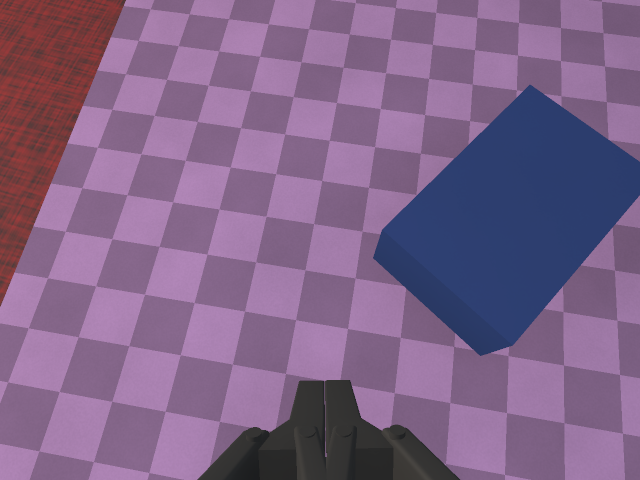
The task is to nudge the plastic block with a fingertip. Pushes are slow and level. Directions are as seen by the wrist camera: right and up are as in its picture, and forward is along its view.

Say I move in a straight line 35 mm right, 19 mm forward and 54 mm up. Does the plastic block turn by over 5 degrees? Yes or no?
Yes
